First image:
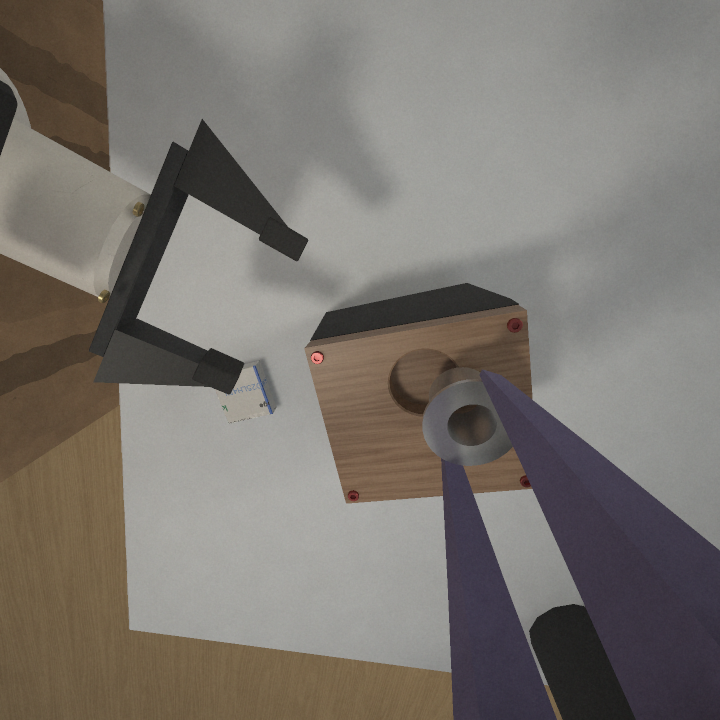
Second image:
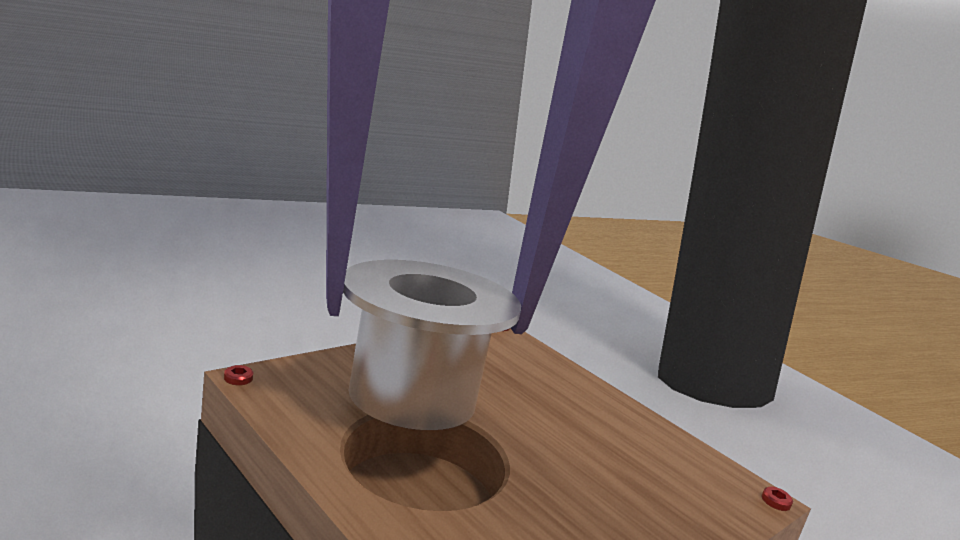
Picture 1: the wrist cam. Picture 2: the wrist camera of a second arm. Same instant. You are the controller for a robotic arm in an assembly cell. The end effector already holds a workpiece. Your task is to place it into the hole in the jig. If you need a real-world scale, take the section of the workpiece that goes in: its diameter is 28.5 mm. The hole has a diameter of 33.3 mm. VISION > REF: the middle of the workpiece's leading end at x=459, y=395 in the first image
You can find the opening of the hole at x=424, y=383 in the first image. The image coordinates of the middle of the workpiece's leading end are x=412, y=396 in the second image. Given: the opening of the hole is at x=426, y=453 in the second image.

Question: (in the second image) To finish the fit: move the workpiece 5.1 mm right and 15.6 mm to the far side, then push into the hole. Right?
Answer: Not yet. That move goes the wrong way. Swing the workpiece's tail end 3° to the near side, pivoting on its leading end. Shift the workpiece 5.1 mm right and 15.6 mm to the near side. Then push it straight in.
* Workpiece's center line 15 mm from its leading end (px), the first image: x=466, y=412
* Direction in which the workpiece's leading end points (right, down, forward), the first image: [0.08, -0.36, 0.93]
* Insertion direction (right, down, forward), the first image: [0.13, -0.33, 0.93]
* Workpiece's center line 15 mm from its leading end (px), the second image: x=424, y=335
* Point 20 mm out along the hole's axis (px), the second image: x=443, y=368
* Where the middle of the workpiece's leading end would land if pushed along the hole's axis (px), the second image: x=410, y=410
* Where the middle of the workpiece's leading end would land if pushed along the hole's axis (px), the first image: x=458, y=392
